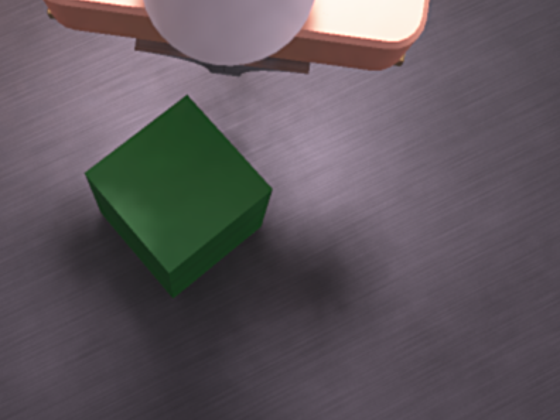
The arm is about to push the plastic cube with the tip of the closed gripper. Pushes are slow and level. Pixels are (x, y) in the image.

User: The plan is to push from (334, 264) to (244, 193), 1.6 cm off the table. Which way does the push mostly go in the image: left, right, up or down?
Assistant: left

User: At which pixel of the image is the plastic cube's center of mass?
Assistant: (179, 201)

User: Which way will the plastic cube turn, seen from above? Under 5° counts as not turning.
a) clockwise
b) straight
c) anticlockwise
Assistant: c
